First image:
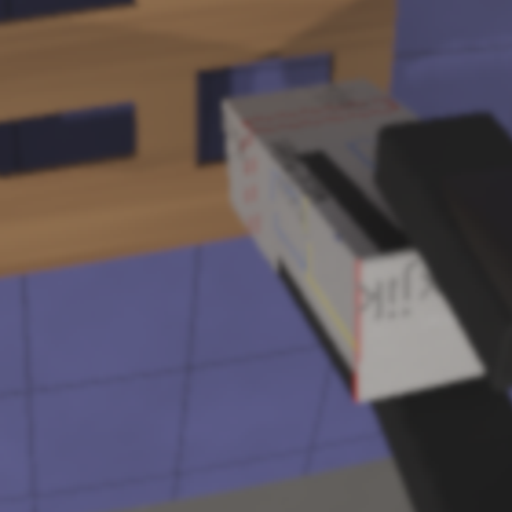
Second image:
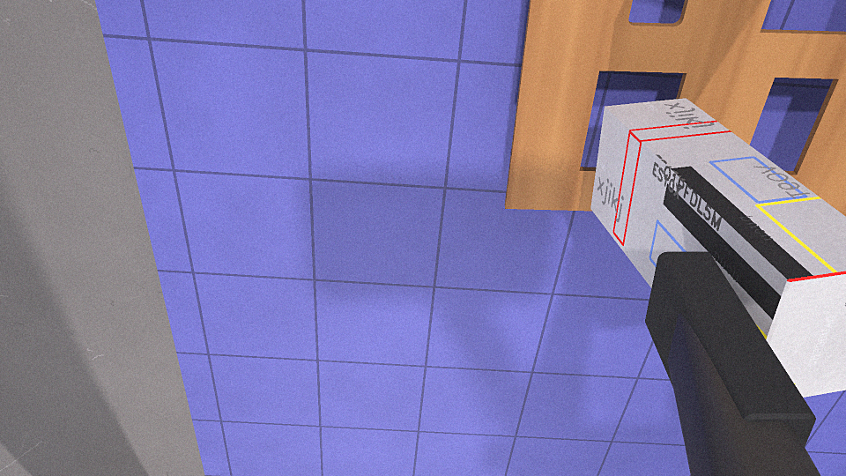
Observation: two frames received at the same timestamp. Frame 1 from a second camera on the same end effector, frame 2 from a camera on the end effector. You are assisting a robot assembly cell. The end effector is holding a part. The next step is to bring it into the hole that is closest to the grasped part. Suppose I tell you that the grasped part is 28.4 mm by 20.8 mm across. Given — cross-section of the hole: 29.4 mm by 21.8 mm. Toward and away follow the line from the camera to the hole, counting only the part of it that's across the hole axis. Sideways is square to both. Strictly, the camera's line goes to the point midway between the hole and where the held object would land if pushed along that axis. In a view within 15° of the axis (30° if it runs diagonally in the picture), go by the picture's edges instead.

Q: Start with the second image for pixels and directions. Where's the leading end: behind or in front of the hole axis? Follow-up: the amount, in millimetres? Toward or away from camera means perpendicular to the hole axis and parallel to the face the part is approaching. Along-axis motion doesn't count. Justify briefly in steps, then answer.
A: The second image: leading end at (635,154), hole at (630,124)
The first image: leading end at (297,140), hole at (265,110)
Let g be the gap along the axis, d the offset away from the second image's camera, and s the offset to the right in the second image
s ≈ -1.9 mm
In the second image it looks 7.4 mm out along the axis: 0.54 g + 0.84 d + 0.01 s = 7.4
In the first image it looks 1.3 mm across the axis (right is positive): 1.0 d + 0.05 s = 1.3
Solving: g = 11.6 mm, d = 1.4 mm
=> Behind, 1.4 mm
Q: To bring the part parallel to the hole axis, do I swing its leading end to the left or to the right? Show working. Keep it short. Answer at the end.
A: Leading end at (635,154)
50 mm back along its center line: (752,271)
If it were straight, that would be at (697,290)
The difference has a component of 58.2 px to the right
At about 5.6 px/mm, that's 58.2 / 5.6 = 10.4 mm
Its tail end leans asin(10.4 / 50) = 12° that way, so its leading end points to the left
=> Right
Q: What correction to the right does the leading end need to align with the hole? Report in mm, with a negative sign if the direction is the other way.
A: +1.9
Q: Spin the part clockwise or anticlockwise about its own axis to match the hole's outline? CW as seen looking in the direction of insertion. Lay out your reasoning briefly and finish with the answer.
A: Across its leading end, its midline runs from (627,201) to (644,103)
Matched to the hole, that would run from (625,201) to (646,103)
So it's rolled about 2° anticlockwise
=> Clockwise
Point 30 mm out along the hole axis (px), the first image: (326,189)
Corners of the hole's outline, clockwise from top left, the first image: (195,70), (335,51), (328,146), (196,168)
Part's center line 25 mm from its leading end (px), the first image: (343,187)
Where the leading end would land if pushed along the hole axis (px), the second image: (625,131)
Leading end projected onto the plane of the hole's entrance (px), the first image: (275,112)
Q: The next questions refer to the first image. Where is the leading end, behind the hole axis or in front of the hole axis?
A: Behind
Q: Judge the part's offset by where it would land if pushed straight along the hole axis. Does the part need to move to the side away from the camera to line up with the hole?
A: No
